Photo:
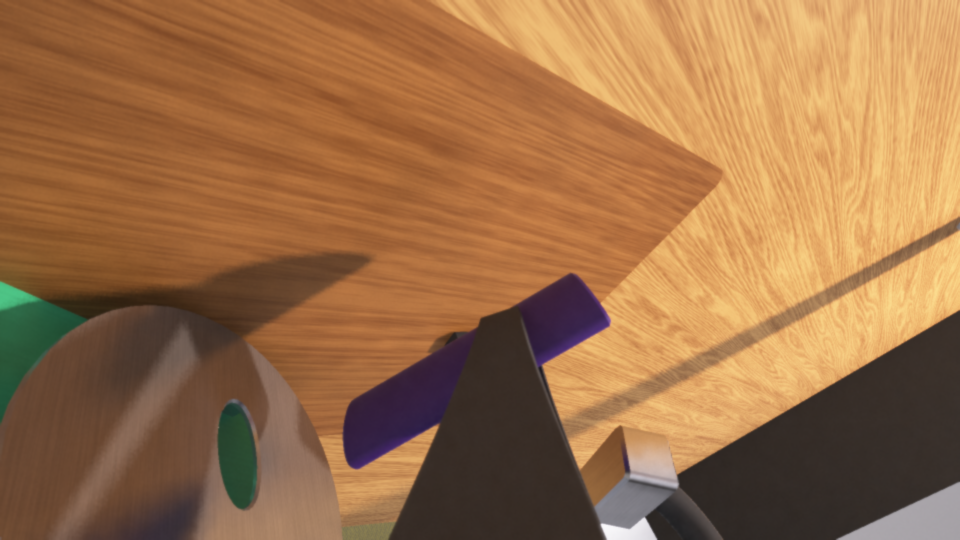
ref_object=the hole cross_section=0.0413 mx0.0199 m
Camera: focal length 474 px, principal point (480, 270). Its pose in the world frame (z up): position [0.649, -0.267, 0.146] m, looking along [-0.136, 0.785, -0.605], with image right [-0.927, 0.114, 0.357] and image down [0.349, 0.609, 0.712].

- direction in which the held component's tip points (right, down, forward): [-0.86, 0.51, 0.07]
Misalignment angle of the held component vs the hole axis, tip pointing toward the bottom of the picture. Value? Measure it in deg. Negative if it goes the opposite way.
2
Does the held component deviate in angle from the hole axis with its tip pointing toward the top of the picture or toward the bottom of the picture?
down
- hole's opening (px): (240, 451)
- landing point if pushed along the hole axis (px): (270, 477)
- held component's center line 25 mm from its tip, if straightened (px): (411, 401)
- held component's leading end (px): (354, 432)
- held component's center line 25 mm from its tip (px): (410, 400)
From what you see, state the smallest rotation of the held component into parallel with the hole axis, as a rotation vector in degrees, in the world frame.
[0, 1, -2]
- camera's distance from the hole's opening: 20.7 cm
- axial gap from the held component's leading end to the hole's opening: 37.6 mm
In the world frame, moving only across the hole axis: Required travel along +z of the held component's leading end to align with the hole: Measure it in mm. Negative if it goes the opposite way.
-7.4
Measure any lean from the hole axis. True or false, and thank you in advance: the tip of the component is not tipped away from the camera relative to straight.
False
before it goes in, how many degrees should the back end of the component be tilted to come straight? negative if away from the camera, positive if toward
-2°
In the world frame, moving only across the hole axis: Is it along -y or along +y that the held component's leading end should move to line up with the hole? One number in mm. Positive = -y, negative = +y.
15.2
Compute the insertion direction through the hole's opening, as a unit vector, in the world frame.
[0.97, 0.23, 0.00]
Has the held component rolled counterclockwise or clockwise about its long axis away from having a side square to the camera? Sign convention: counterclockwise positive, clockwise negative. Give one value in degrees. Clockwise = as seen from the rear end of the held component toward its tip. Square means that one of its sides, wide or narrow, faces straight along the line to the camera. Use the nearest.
32
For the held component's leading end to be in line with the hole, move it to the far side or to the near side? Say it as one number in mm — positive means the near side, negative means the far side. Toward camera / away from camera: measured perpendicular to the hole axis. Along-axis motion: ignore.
10.0
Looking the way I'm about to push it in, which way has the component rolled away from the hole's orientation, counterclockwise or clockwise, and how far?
Clockwise, 30°.
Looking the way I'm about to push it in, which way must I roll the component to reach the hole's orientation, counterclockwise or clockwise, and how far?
Counterclockwise, 30°.
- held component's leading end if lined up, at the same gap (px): (327, 403)
